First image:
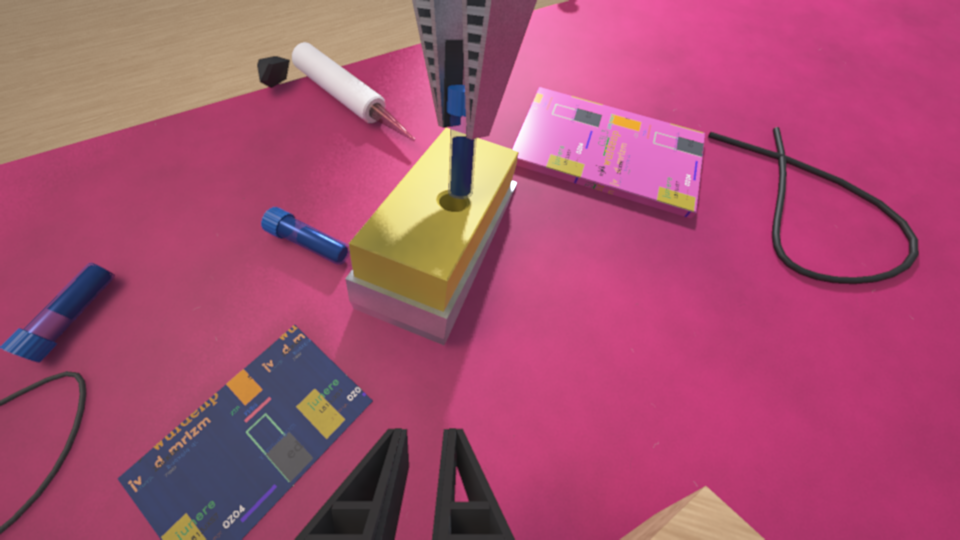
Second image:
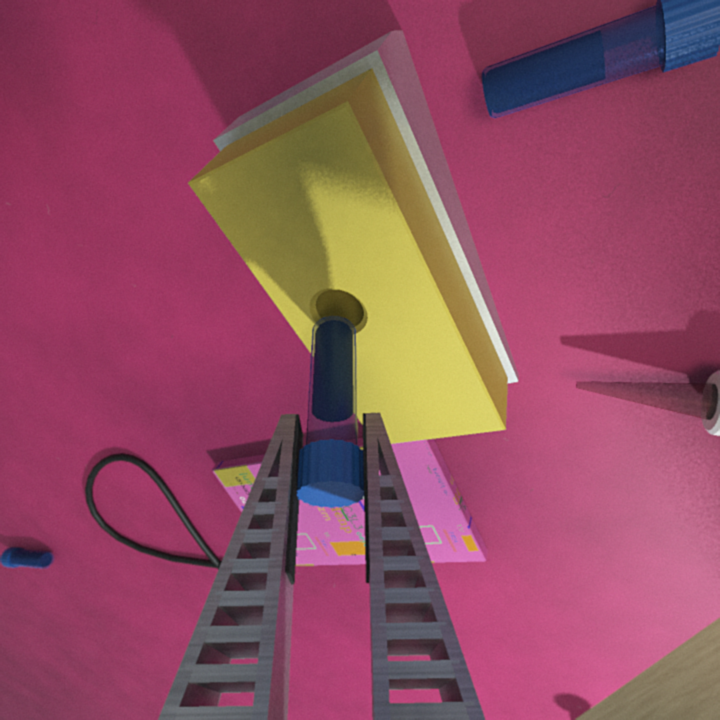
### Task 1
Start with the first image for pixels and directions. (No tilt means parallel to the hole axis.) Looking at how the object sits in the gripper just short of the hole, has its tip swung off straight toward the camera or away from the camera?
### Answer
Its tip has swung 15.9° toward the camera.

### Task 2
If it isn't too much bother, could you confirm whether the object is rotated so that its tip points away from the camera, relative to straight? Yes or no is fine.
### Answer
No

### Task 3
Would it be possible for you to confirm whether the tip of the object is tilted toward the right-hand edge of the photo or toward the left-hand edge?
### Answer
It is tilted toward the right-hand edge.

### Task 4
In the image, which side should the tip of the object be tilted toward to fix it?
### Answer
Left

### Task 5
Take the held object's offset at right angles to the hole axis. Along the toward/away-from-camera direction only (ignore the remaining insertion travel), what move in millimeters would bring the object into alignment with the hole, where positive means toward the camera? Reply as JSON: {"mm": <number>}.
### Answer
{"mm": 2.0}

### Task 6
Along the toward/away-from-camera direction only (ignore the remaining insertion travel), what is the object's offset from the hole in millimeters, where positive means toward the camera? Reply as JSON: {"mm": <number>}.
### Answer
{"mm": -2.0}

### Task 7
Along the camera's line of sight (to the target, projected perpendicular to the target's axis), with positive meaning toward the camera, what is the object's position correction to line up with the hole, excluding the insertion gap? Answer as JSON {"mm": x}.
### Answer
{"mm": 2.0}

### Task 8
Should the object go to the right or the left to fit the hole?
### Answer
It should go to the left.

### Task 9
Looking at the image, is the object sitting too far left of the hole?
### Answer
No

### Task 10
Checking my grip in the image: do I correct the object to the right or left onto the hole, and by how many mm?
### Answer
Left, 2.9 mm
